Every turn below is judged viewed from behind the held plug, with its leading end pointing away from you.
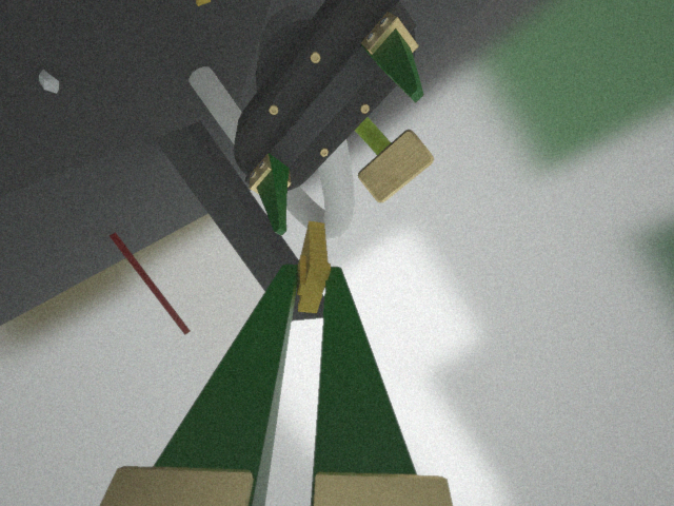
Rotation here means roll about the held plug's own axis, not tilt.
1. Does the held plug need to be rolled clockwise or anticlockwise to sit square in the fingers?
anticlockwise
